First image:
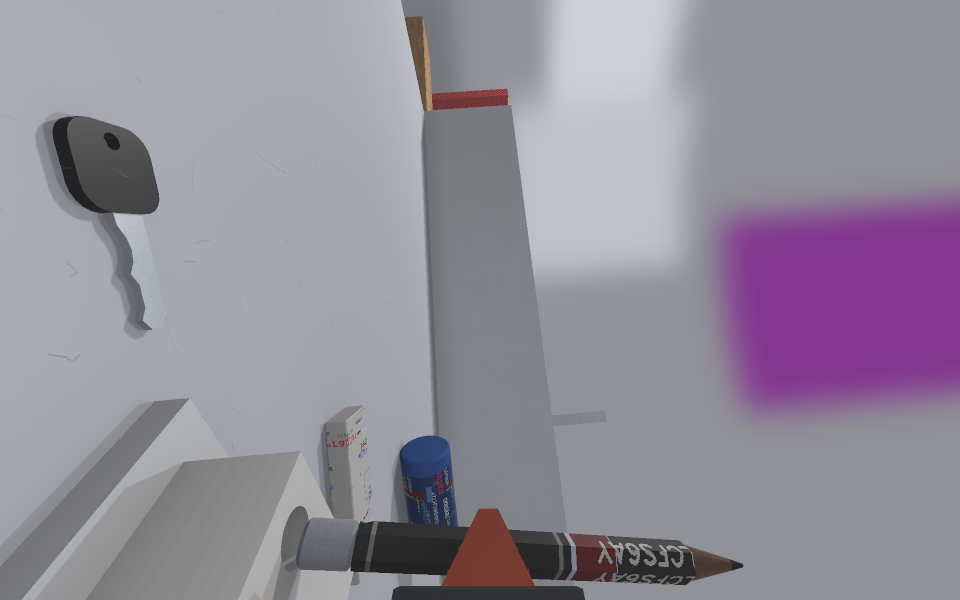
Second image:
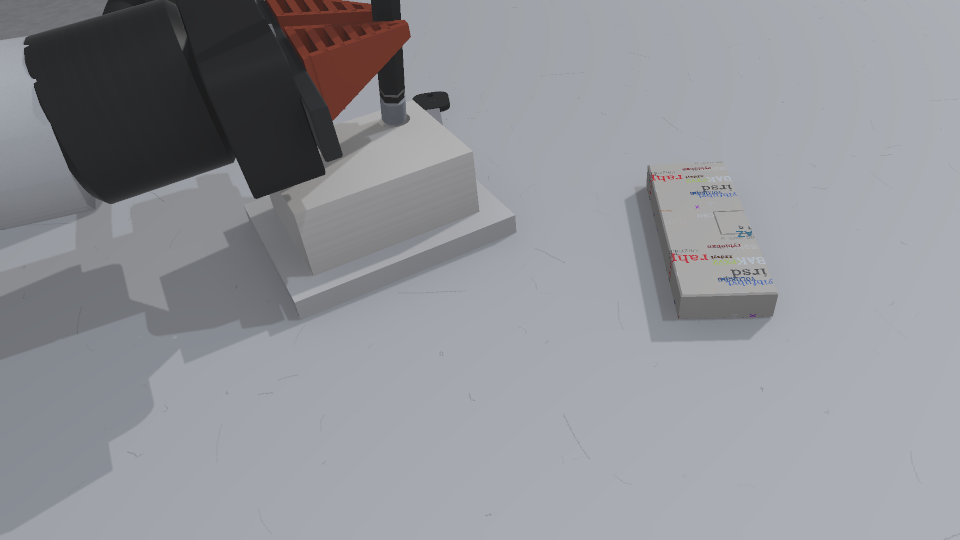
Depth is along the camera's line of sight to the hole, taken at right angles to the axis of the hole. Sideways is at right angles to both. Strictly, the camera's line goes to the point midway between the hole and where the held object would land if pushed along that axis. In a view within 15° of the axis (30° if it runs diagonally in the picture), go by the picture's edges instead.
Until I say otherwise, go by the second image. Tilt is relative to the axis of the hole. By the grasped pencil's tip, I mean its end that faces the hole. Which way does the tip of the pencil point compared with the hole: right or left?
Left

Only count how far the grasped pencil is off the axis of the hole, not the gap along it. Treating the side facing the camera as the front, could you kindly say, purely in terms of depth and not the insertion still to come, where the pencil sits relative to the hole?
In front of it

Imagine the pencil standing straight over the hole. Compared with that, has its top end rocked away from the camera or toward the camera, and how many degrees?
Toward the camera, 16 degrees.
